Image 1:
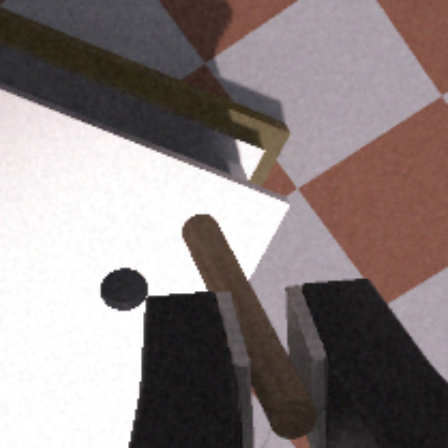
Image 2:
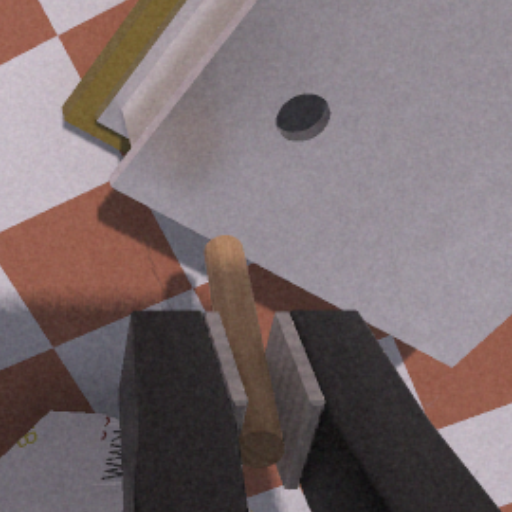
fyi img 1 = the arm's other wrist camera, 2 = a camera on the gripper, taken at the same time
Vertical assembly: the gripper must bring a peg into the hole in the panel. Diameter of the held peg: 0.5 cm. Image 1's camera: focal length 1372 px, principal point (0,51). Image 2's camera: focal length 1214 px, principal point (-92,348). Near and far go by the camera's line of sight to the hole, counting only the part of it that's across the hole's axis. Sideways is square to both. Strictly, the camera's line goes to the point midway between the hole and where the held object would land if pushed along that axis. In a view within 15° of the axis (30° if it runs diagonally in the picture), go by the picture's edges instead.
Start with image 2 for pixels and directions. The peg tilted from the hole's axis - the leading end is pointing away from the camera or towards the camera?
Away
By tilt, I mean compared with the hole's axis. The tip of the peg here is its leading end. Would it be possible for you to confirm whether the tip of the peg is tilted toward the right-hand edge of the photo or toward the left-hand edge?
It is tilted toward the right-hand edge.
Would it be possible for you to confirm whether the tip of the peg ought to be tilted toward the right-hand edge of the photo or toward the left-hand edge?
It ought to be tilted toward the left-hand edge.
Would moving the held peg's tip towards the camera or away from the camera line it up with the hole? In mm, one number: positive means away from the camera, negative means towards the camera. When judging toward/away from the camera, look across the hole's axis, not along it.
-7.4
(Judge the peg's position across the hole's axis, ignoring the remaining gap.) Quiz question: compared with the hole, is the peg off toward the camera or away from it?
Away from it
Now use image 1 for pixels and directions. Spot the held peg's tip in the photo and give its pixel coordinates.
(200,230)
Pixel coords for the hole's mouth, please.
(124,289)
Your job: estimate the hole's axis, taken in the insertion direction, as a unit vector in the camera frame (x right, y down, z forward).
[-0.01, -0.33, 0.94]
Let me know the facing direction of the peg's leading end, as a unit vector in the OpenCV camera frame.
[-0.11, -0.37, 0.92]
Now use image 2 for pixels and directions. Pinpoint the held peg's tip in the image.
(223,251)
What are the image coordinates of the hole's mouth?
(303,118)
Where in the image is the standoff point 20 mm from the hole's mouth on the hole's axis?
(343,199)
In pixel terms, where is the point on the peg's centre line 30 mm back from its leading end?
(249,391)
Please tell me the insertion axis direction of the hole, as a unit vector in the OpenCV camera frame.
[0.02, -0.63, 0.78]
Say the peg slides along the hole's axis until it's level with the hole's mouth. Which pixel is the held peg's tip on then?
(209,207)
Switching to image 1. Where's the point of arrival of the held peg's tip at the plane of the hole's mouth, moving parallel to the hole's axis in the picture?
(188,194)
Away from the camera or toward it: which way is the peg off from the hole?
toward
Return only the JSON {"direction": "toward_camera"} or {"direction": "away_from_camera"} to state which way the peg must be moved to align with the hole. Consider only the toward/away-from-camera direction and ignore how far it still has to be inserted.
{"direction": "away_from_camera"}
